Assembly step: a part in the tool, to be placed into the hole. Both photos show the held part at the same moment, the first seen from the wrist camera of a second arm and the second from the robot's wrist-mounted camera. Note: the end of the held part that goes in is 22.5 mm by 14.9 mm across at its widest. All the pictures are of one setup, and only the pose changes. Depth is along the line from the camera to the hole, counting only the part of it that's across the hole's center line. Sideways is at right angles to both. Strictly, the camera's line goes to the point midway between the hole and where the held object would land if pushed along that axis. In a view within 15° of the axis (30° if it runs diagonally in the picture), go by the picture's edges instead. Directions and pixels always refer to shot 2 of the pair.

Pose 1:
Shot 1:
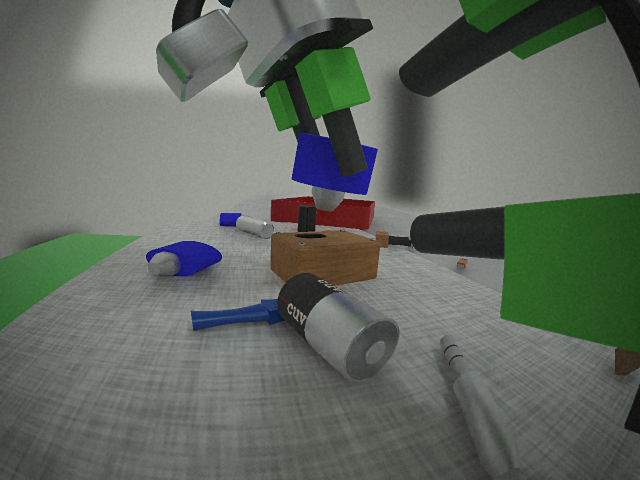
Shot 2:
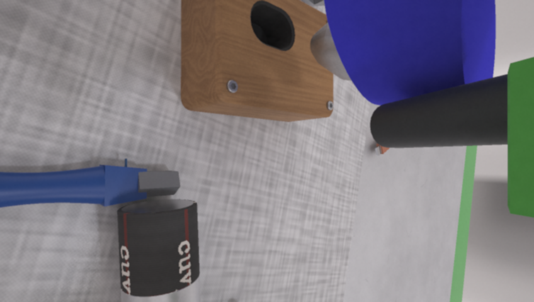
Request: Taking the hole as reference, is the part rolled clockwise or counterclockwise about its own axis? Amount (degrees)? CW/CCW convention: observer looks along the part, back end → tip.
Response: Clockwise, 30.0°

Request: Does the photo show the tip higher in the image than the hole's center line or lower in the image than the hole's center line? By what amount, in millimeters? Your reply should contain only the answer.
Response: Lower, 13.6 mm

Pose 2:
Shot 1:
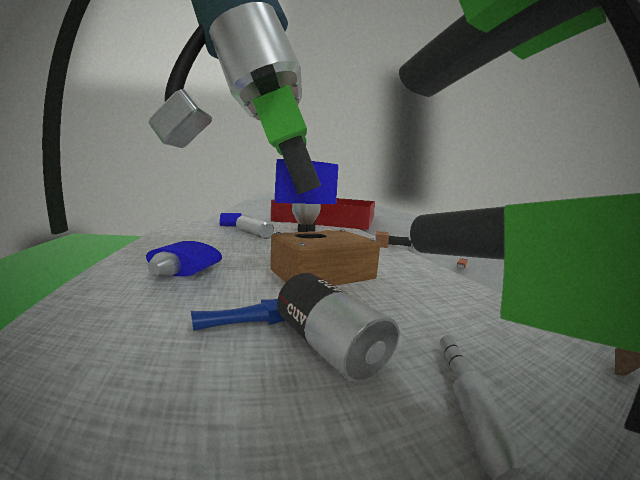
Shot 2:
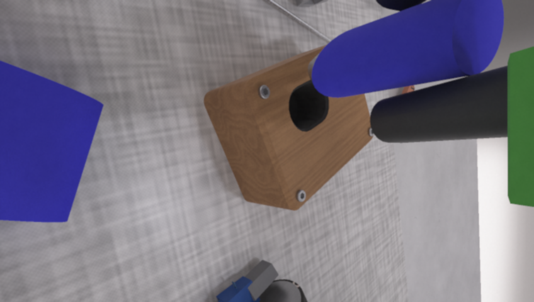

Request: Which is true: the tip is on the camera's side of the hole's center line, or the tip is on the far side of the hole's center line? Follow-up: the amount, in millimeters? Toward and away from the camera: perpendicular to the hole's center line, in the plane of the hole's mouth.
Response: Camera's side, 1.2 mm

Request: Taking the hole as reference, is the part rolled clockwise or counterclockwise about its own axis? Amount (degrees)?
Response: Clockwise, 1.8°

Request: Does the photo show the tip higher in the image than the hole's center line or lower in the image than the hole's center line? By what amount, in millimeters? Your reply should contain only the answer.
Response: Higher, 11.7 mm

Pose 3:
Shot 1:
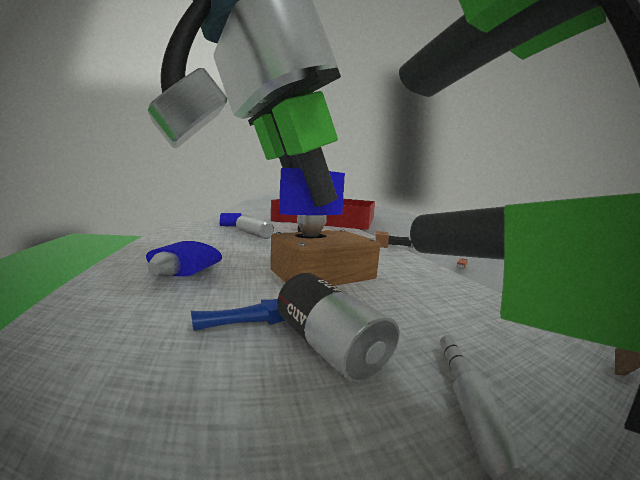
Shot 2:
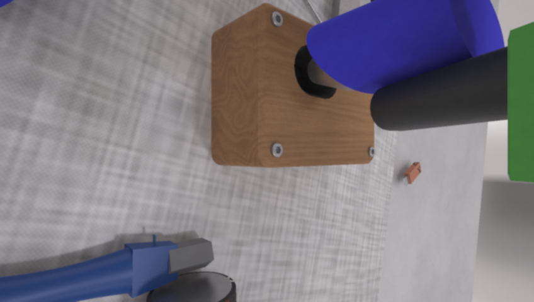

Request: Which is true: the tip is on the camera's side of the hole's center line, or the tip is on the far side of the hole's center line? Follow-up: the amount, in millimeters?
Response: 0.0 mm

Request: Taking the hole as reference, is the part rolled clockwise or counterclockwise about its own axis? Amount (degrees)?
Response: 0.0°

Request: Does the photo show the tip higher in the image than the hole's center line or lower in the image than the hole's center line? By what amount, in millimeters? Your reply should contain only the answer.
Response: 0.0 mm
